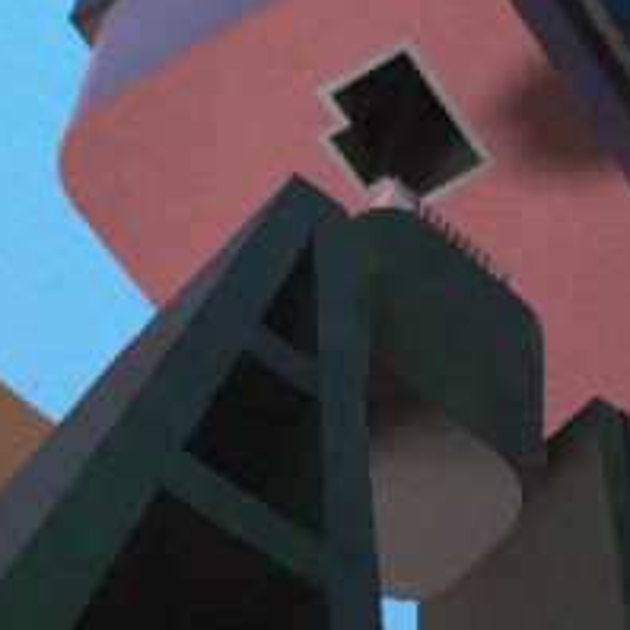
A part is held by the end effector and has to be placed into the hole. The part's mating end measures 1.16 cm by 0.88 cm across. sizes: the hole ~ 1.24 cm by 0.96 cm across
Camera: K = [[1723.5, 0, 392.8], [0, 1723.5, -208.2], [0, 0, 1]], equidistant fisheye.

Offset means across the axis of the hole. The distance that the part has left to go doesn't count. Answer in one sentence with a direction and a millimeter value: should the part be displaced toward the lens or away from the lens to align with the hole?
It should be displaced 4.7 mm toward the lens.

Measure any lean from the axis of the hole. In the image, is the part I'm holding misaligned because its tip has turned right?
Yes

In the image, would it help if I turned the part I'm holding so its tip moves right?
No

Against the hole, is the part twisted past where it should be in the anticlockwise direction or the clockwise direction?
anticlockwise

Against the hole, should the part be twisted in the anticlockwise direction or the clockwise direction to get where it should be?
clockwise

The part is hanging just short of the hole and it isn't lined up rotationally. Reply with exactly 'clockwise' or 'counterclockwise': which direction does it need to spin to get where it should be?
clockwise

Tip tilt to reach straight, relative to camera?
10.3° toward the camera.

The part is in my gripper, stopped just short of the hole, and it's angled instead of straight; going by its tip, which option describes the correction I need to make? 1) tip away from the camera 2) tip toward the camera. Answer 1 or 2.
2

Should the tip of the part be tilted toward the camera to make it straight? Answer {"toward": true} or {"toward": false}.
{"toward": true}
